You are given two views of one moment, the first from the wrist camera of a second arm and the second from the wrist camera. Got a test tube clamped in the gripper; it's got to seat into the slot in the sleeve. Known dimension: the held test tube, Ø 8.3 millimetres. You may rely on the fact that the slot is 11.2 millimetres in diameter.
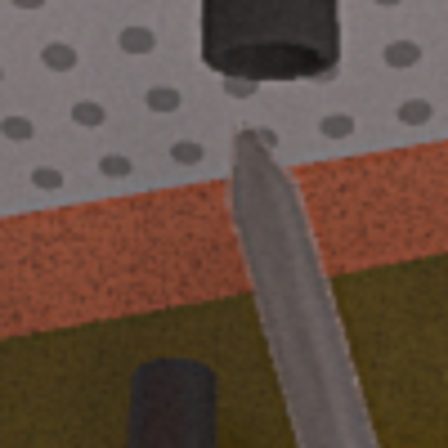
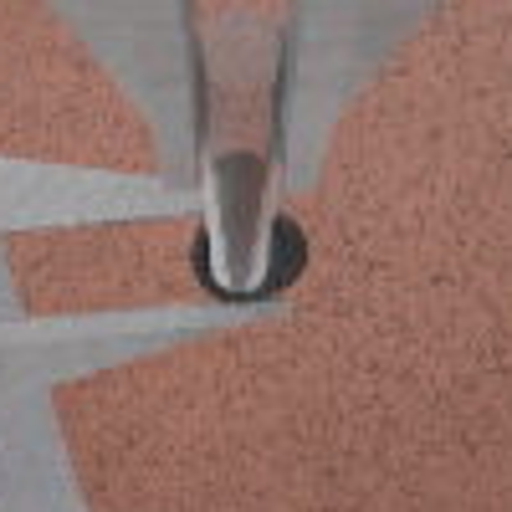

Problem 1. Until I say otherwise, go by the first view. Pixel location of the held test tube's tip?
(241, 125)
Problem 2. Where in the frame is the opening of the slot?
(270, 61)
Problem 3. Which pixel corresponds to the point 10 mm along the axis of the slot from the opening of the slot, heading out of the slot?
(270, 149)
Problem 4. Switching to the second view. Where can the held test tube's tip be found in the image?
(239, 278)
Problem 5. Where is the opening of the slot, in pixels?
(238, 256)
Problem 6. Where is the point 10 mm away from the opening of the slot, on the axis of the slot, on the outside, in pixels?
(228, 257)
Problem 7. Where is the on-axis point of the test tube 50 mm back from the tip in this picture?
(240, 158)
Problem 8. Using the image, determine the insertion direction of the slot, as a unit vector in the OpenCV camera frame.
[0.13, -0.14, 0.98]
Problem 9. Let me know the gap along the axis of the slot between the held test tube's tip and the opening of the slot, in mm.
7.1 mm
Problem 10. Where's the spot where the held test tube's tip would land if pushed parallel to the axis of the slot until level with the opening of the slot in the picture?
(246, 276)
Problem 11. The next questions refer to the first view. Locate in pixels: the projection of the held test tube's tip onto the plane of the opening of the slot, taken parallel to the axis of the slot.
(241, 63)
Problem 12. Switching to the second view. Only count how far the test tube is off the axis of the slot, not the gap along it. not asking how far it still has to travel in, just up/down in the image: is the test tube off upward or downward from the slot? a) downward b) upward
a
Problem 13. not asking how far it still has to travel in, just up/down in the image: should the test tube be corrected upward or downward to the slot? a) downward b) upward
b
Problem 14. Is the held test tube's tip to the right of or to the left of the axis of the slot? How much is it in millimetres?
right, 1.2 mm
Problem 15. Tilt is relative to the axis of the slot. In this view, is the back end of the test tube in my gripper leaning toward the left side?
No
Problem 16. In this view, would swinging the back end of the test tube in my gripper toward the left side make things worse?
No
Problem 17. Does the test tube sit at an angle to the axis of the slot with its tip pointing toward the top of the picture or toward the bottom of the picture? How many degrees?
down, 18 deg
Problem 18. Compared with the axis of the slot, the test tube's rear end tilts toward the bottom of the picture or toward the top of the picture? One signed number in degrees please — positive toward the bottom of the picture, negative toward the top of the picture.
-18
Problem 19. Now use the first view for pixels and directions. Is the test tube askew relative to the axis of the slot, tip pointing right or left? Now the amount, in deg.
left, 17 deg
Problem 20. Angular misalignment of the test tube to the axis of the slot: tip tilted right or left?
left
